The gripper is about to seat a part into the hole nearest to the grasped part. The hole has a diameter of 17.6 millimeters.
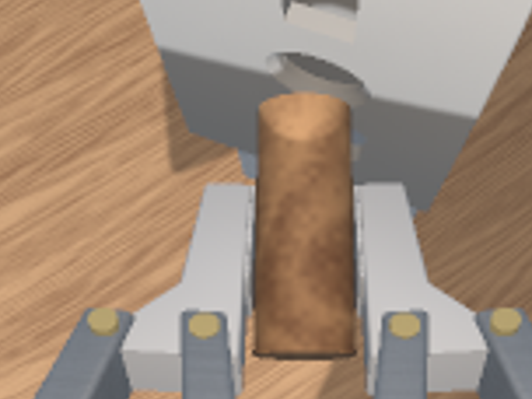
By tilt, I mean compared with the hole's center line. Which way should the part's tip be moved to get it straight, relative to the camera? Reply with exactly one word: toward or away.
toward

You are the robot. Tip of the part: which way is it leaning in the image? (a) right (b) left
b

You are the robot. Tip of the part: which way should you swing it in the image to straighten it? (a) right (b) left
a

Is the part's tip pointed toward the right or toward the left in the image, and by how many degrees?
Toward the left, 19°
